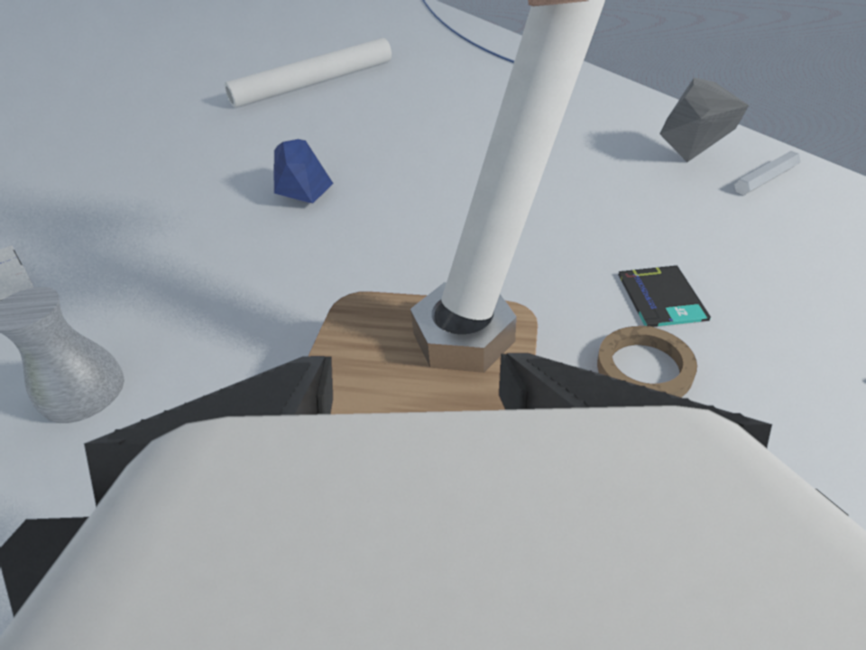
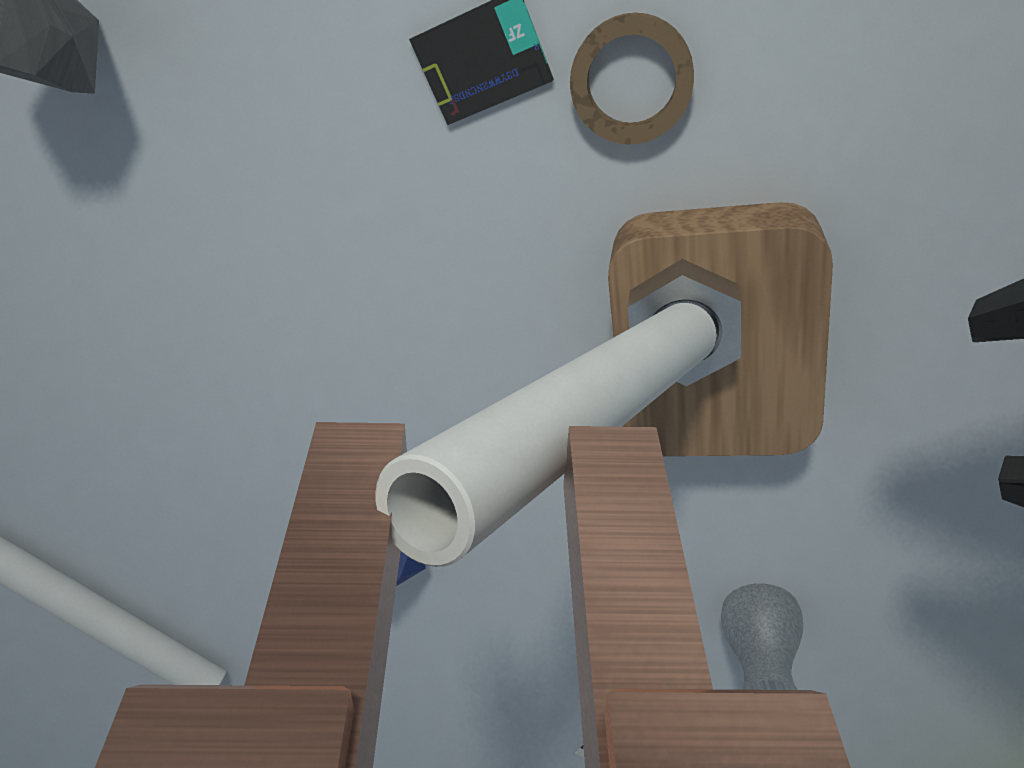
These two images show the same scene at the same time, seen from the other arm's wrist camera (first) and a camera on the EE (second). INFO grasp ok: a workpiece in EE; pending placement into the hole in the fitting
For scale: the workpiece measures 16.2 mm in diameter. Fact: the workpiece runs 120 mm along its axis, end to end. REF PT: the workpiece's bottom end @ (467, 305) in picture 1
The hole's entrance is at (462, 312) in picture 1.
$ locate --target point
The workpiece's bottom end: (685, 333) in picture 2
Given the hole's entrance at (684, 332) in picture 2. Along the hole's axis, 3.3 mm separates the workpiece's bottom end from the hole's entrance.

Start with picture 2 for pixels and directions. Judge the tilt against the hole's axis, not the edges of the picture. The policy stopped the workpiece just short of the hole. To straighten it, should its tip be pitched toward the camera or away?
Its tip should be pitched toward the camera.

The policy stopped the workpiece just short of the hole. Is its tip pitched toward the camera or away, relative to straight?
Its tip is pitched away from the camera.

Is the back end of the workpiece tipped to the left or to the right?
left

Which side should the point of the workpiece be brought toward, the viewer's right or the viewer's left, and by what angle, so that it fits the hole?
The viewer's left, 17°

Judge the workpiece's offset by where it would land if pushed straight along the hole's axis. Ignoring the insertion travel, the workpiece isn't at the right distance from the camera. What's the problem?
It's too close to the camera.

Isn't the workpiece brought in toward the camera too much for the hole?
Yes
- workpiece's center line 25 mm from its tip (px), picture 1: (492, 230)
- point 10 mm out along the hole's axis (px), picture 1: (461, 287)
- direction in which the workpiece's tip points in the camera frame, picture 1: [-0.26, 0.84, 0.47]
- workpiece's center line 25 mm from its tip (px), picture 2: (653, 355)
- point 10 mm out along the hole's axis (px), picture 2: (684, 351)
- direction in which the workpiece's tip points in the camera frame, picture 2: [0.48, -0.25, 0.84]
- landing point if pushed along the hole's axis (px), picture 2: (685, 327)
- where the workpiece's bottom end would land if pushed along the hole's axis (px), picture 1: (467, 313)
